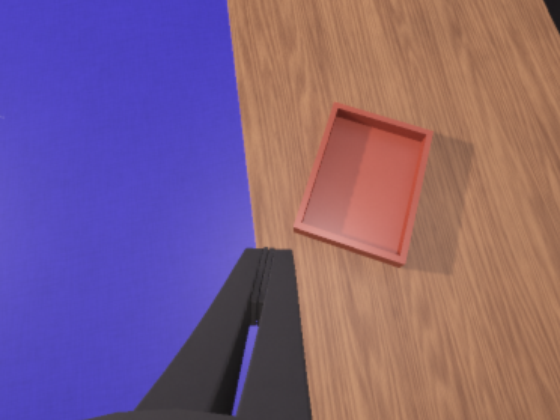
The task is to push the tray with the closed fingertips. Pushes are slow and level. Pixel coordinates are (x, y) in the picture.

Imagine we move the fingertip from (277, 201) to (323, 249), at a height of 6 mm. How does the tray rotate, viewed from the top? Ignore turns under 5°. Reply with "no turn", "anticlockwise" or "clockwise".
anticlockwise
